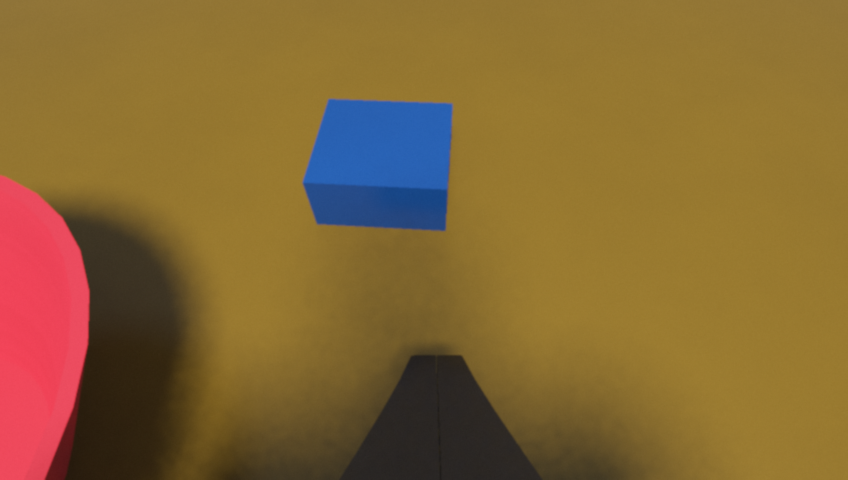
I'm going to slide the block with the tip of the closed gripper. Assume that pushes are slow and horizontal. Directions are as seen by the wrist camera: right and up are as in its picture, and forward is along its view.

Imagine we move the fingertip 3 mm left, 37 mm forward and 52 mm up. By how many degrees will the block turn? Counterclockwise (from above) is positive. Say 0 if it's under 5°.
10
